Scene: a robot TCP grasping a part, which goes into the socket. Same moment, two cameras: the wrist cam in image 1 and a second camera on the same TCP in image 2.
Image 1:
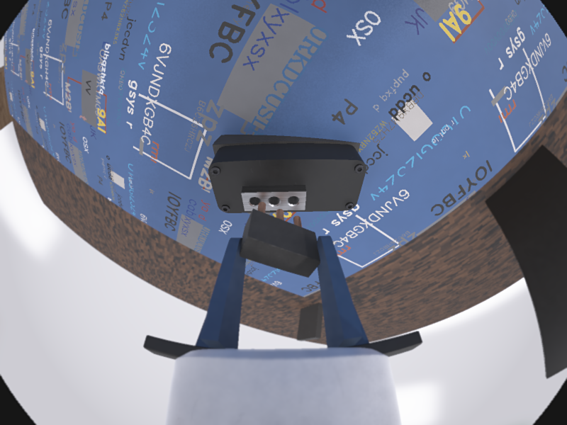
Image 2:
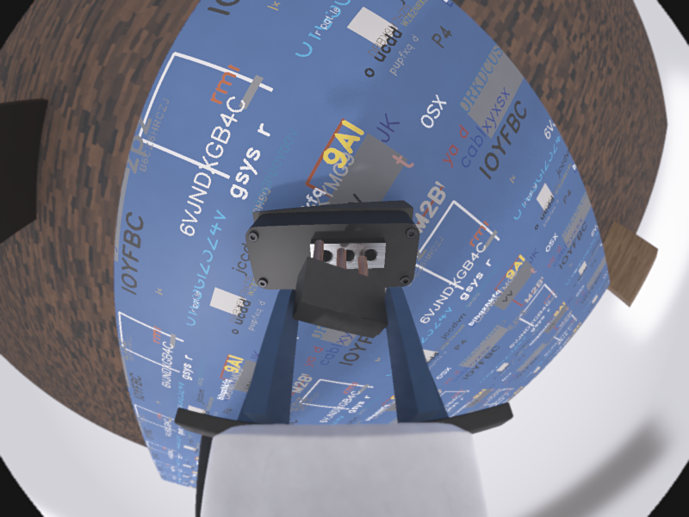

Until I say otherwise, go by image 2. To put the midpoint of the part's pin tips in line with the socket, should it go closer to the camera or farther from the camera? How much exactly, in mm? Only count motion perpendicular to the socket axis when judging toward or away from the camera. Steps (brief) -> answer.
Image 2: leading end at (341, 251), socket at (348, 256)
Image 1: leading end at (279, 212), socket at (274, 201)
Let g be the gap along the axis, d the offset away from image 2's camera, and s the offset to the right in image 2
s ≈ -3.4 mm
In image 2 it looks -2.7 mm out along the axis: 0.49 g + 0.87 d + 0.02 s = -2.7
In image 1 it looks 6.4 mm out along the axis: 0.67 g - 0.74 d + 0.05 s = 6.4
Solving: g = 4.0 mm, d = -5.3 mm
=> 5.3 mm farther

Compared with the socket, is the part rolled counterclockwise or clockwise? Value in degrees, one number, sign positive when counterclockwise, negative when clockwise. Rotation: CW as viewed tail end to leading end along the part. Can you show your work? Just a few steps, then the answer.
Across its leading end, its midline runs from (315, 242) to (365, 260)
Matched to the socket, that would run from (313, 251) to (369, 251)
So it's rolled about 26° clockwise
=> -26

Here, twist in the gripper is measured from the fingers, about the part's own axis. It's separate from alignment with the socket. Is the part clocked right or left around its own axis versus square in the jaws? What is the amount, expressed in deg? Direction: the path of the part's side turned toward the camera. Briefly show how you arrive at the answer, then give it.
Across its leading end, its midline runs from (315, 242) to (365, 260)
Square in the fingers, that would run from (313, 251) to (369, 251)
So it's rolled about 26° right
=> 26 deg right

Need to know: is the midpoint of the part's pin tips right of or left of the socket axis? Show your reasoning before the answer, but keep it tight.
Leading end at (341, 251), socket at (348, 256)
Gap along the axis ≈ 4.0 mm
Pushed straight in, it lands at (341, 247)
Its miss has a component of 6.5 px left
Scale that way ≈ 1.91 px/mm
Offset = 6.5 / 1.91 = 3.4 mm
=> Left

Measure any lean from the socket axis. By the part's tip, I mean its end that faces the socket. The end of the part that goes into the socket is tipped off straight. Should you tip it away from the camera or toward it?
away

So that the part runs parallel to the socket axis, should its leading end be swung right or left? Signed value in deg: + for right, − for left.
-1

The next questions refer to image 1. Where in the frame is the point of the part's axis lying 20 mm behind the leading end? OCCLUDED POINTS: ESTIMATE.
(280, 231)

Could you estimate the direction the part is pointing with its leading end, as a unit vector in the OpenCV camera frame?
[-0.03, -0.51, 0.86]

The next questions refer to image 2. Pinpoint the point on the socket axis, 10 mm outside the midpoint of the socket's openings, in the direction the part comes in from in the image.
(348, 266)

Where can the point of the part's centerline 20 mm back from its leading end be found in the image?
(341, 281)

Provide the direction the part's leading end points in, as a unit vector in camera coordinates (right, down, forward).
[-0.01, -0.66, 0.75]

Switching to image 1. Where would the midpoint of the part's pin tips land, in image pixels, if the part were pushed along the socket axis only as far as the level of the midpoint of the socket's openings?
(279, 207)

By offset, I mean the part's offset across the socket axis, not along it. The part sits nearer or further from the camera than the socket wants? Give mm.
Further, 5.1 mm.
